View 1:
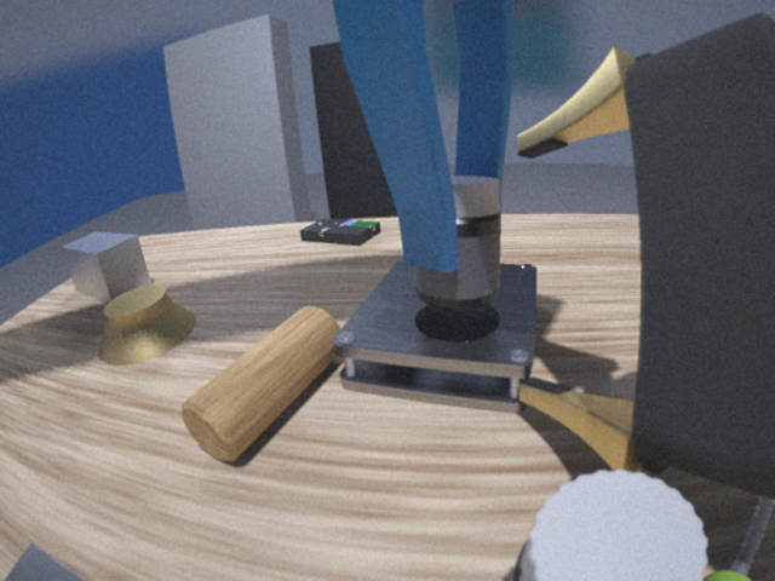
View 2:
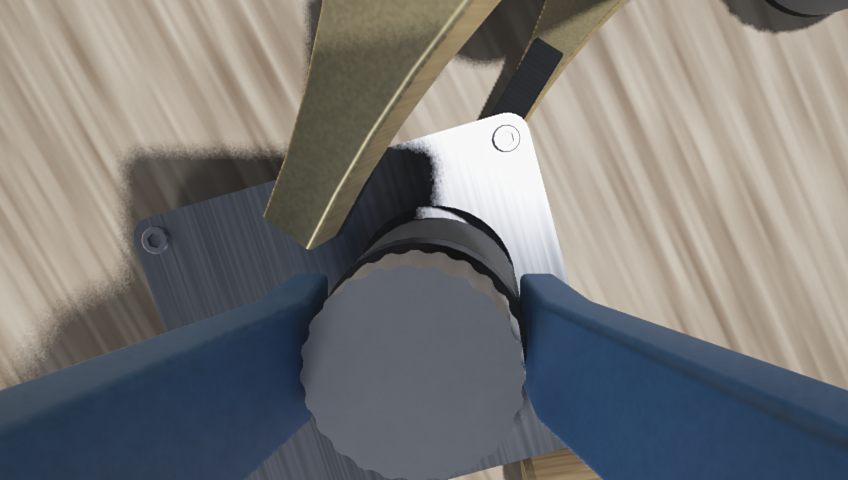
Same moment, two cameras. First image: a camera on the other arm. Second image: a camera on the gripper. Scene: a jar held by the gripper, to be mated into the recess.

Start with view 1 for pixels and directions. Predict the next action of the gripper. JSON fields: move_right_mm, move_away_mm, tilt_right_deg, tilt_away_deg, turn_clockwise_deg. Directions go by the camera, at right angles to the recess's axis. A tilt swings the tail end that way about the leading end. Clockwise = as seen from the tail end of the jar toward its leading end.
{"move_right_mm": 0.1, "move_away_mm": 0.0, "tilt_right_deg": -2, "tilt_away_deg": -5, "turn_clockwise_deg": 0}
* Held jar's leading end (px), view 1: (456, 295)
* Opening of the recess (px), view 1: (457, 318)
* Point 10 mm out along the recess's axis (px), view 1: (457, 297)
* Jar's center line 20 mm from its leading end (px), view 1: (457, 249)
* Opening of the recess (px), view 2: (435, 285)
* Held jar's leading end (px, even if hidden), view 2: (436, 296)
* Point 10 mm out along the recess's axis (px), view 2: (436, 294)
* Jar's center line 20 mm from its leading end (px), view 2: (428, 322)
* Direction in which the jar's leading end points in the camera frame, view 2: [0.10, -0.16, 0.98]
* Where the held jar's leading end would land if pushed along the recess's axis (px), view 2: (435, 285)
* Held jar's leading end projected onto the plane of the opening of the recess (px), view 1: (457, 318)
